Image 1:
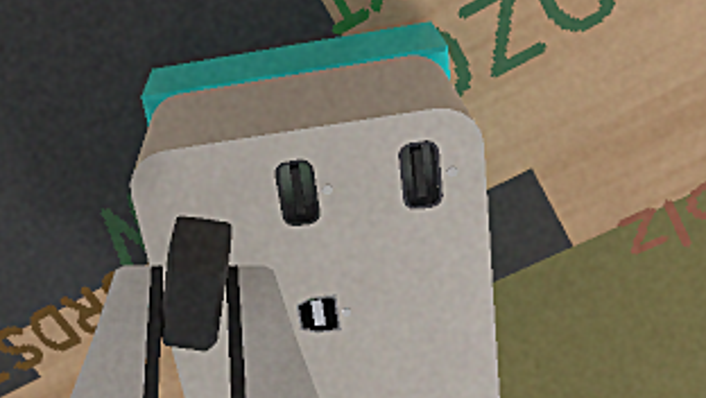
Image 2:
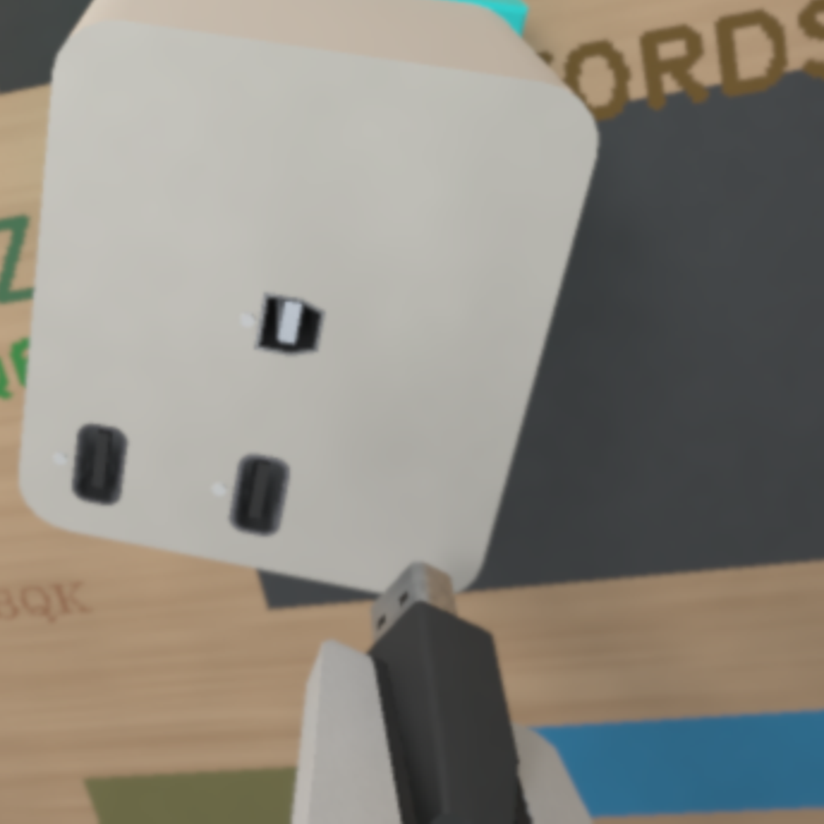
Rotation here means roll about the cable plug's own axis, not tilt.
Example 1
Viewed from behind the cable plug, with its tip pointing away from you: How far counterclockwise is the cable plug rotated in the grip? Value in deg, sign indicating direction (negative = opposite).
-7
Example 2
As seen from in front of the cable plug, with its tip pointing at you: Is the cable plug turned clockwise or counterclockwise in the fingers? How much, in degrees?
counterclockwise, 7 degrees
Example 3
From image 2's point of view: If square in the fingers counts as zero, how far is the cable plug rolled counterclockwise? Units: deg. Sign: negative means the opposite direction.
-7
